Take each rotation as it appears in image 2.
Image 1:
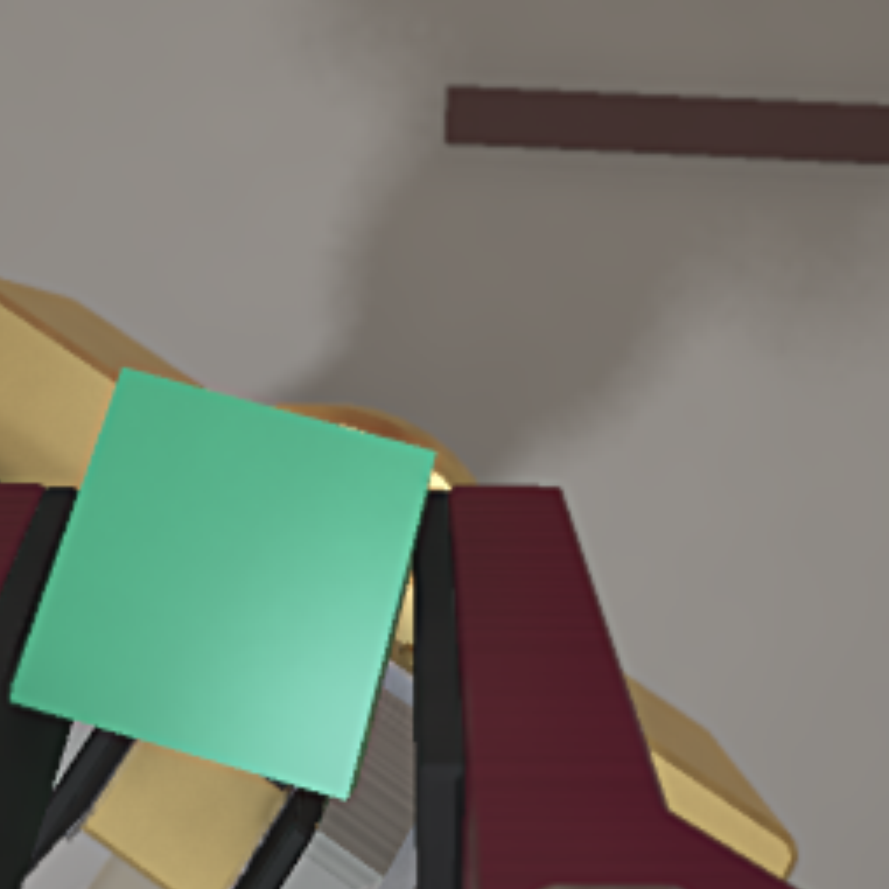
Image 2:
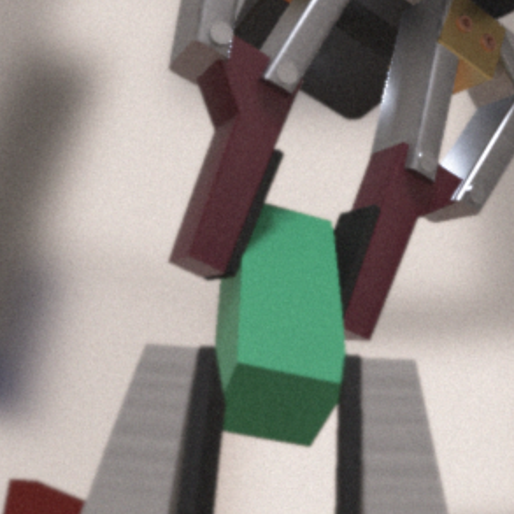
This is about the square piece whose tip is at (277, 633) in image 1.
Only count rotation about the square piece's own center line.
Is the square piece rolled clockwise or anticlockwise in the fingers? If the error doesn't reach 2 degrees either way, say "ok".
Anticlockwise
